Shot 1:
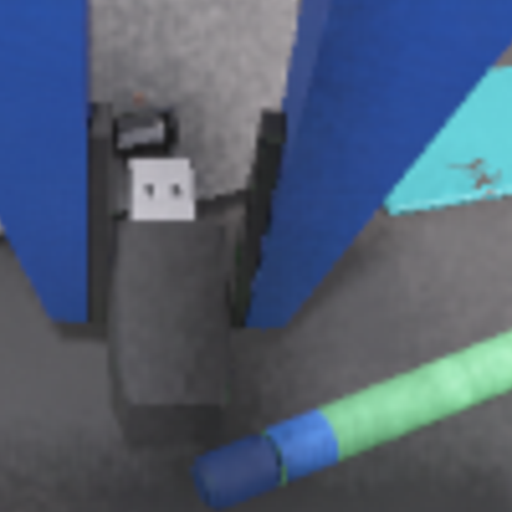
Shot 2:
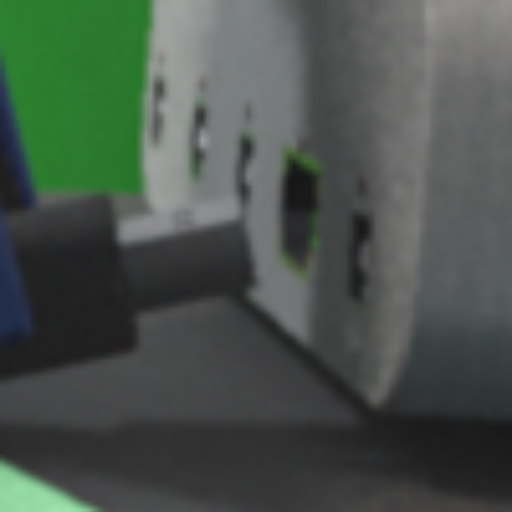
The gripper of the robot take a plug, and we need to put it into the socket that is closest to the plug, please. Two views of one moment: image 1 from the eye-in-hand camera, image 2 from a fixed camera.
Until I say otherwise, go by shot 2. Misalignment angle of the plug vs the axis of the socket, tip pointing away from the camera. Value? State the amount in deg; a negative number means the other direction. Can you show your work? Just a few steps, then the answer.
If it were straight, the plug would be seen about 80° from end-on
It's seen about 91° from end-on
Its tail end leans 91 - 80 = 11° away from the camera, so its tip points toward the camera
Answer: -11
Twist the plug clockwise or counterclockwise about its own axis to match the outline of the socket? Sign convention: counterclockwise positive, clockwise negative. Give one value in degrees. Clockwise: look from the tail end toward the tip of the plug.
8
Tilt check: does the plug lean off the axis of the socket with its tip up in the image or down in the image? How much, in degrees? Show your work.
Tip at (249, 242)
20 mm back along its center line: (40, 289)
If it were straight, that would be at (37, 229)
The difference has a component of 59.5 px down in the image
At about 10.82 px/mm, that's 59.5 / 10.82 = 5.5 mm
Its tail end leans asin(5.5 / 20) = 16° that way, so its tip points up in the image
Answer: Up, 16 degrees
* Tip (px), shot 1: (158, 174)
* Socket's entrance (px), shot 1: (143, 139)
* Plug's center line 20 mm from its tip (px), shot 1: (165, 294)
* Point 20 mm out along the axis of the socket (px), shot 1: (168, 218)
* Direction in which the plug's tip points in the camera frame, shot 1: [-0.05, -0.83, 0.55]
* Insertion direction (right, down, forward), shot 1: [-0.17, -0.62, 0.77]
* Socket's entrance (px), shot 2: (359, 257)
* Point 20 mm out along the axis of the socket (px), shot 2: (149, 244)
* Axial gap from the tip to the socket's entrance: 10.6 mm
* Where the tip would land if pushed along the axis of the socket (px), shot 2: (361, 250)
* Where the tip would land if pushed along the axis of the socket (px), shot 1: (145, 134)
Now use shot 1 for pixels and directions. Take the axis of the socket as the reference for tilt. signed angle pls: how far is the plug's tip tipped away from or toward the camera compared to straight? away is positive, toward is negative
-16°
